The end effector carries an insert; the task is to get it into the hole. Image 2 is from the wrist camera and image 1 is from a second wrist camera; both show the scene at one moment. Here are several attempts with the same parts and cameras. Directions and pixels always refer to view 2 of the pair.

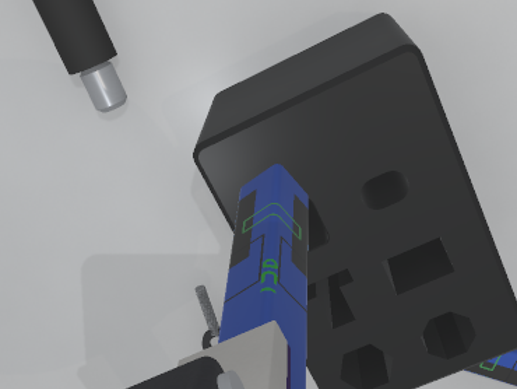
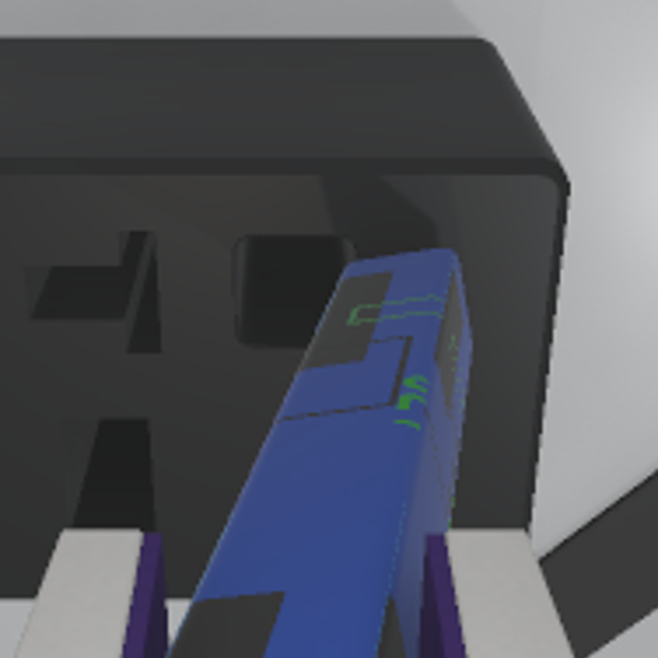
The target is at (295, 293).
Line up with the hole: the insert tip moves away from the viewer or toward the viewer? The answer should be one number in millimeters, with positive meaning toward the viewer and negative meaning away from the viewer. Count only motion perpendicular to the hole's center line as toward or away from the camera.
1.4
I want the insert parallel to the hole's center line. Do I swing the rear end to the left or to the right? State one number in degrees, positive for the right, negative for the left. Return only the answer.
9
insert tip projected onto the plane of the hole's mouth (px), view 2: (405, 293)

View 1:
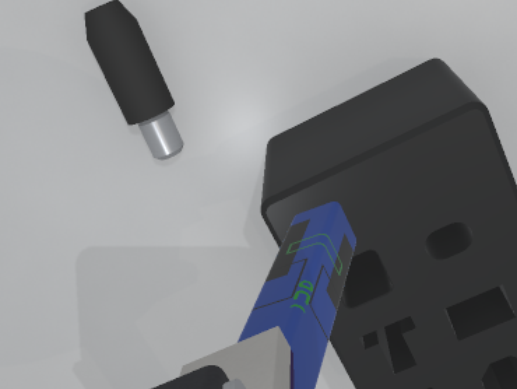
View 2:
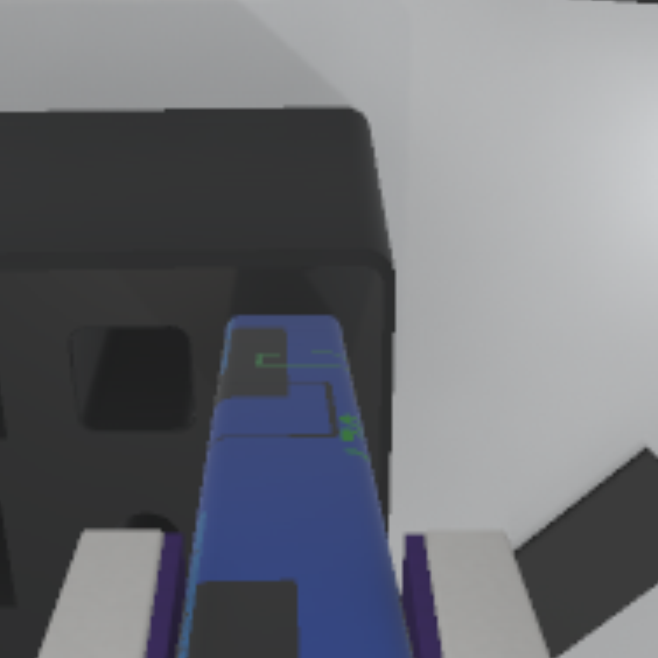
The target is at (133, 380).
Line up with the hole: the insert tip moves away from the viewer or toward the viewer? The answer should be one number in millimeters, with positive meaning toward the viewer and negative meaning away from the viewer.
-5.0
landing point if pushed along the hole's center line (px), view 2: (283, 363)

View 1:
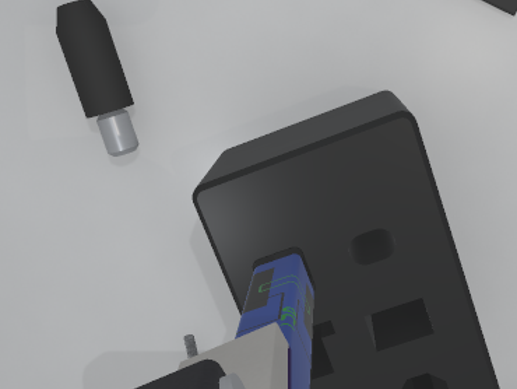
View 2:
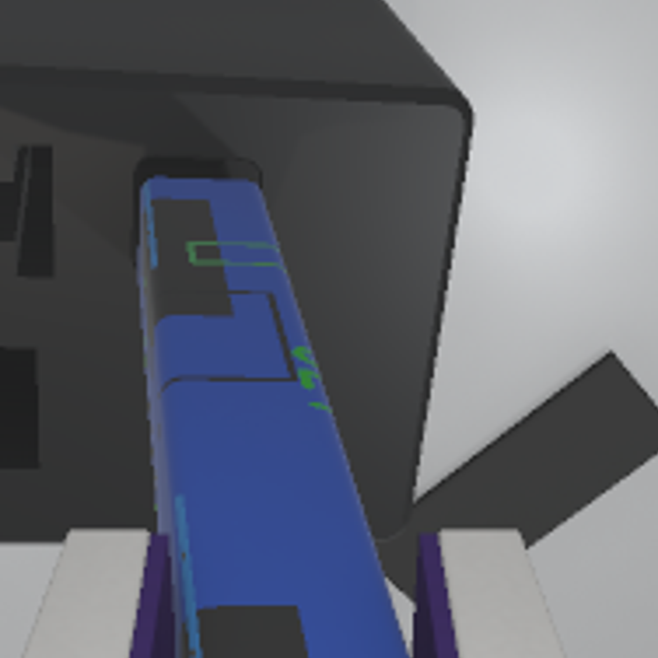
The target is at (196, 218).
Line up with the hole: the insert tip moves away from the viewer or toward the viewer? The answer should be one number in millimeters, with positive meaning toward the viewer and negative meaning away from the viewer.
0.2
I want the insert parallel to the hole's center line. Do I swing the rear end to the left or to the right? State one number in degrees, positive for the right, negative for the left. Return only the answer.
0
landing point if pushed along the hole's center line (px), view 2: (196, 220)

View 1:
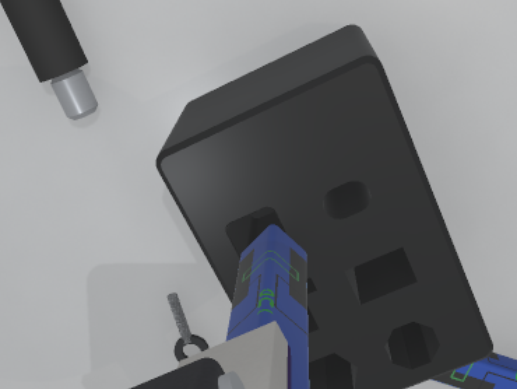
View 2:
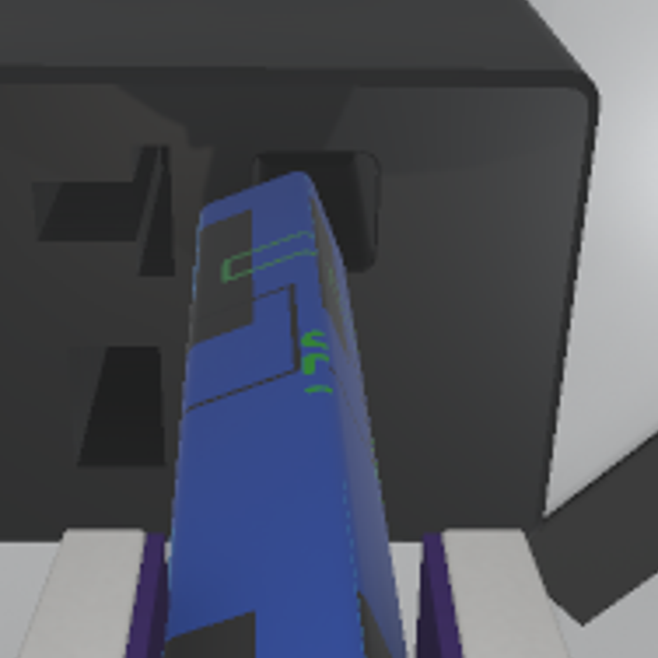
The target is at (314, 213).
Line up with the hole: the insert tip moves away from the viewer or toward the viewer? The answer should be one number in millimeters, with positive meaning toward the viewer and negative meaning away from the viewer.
1.9
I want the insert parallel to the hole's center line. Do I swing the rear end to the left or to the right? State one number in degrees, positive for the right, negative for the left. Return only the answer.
-1
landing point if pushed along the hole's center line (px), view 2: (272, 231)

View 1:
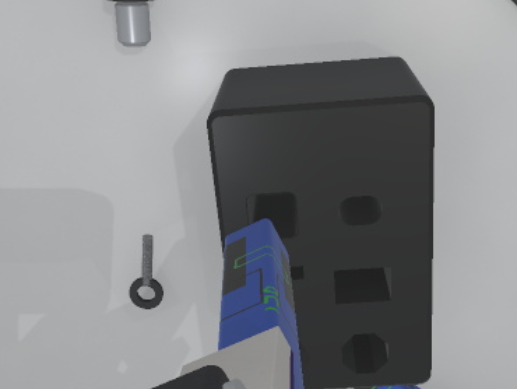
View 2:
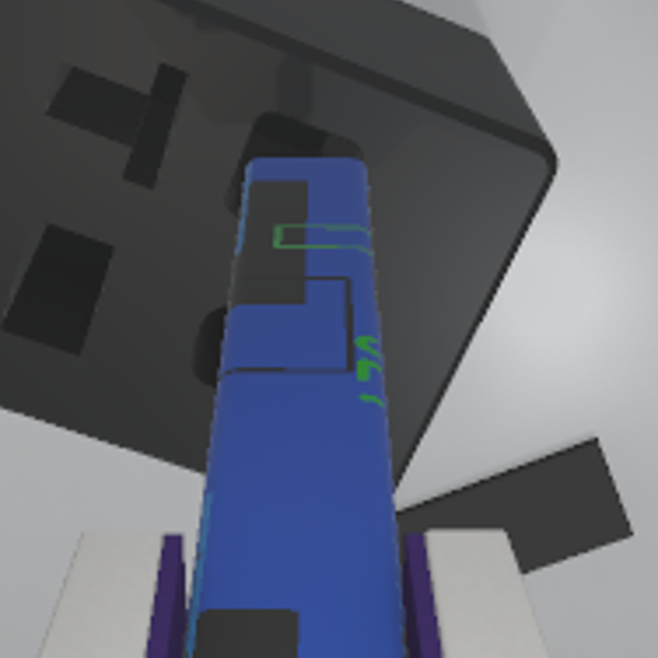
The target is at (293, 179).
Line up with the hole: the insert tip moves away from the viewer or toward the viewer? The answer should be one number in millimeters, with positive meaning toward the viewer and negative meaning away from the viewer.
-3.3
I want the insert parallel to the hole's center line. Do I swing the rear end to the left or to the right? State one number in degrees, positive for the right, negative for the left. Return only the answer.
1
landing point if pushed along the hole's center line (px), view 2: (304, 154)
